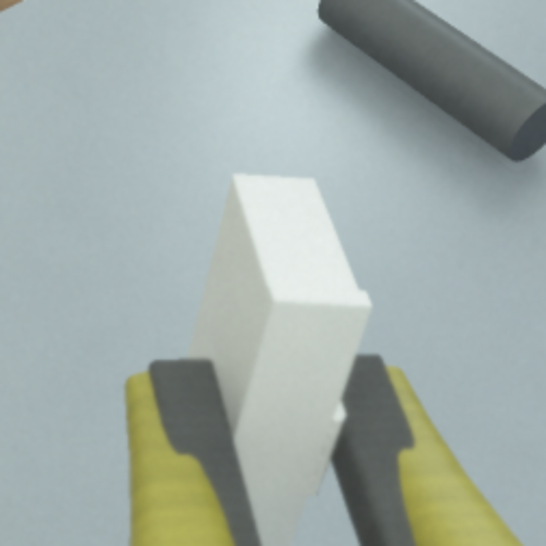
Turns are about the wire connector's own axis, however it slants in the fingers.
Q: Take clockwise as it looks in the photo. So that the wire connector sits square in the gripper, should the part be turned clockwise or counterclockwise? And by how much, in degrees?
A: Counterclockwise, 6°

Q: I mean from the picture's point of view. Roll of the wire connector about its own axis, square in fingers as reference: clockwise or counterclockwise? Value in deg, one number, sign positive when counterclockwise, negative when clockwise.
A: -6

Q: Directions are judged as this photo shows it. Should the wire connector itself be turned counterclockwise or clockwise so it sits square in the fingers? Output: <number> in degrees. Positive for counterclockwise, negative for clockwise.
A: 6
